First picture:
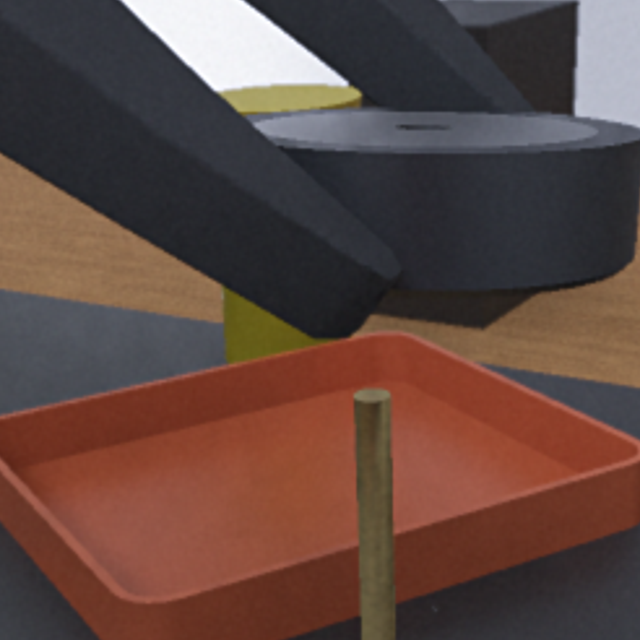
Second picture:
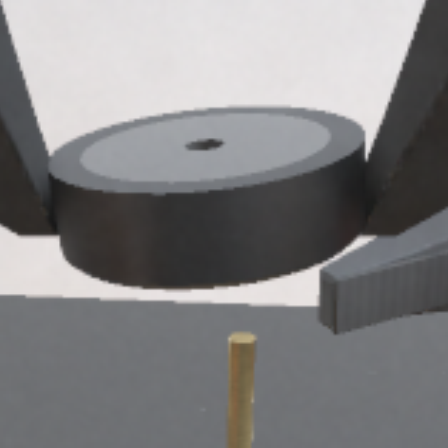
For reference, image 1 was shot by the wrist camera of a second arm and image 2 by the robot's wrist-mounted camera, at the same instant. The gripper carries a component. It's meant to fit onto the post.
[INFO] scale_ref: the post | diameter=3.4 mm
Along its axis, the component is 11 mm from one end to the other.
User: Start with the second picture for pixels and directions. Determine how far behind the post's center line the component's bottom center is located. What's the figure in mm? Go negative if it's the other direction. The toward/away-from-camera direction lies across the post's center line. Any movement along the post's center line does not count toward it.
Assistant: +3.0
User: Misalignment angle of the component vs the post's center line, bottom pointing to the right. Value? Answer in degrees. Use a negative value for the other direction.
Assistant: +5
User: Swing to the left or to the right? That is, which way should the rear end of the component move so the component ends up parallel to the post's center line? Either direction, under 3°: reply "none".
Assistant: right
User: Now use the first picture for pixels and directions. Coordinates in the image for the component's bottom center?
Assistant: [418, 254]
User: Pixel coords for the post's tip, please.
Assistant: [372, 395]
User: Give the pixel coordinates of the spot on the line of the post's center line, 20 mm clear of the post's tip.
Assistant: [366, 174]
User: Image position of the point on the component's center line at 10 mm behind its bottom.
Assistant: [422, 138]
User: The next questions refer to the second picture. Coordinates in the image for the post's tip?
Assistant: [242, 337]
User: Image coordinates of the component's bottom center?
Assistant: [212, 235]
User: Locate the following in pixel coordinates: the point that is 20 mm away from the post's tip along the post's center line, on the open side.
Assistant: [246, 179]
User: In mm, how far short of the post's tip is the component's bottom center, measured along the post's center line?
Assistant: 12.3 mm
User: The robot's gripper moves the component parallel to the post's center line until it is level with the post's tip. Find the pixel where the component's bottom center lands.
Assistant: [211, 328]
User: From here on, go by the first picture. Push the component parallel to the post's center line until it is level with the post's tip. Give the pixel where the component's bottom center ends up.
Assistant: [420, 384]
